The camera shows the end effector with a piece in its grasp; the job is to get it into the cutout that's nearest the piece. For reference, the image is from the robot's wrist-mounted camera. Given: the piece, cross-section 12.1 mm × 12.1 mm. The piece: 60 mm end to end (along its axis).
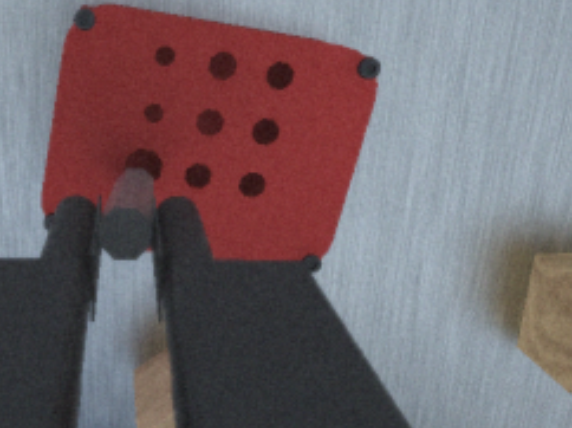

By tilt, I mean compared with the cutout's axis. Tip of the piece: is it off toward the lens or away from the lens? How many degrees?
Away from the lens, 10°
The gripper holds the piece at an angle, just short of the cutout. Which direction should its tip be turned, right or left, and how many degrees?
Left, 3 degrees
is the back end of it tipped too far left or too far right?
left
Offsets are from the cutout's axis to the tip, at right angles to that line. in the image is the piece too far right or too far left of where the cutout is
too far left
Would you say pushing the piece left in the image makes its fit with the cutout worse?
Yes
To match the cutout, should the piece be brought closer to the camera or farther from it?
Closer
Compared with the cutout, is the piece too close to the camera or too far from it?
Too far
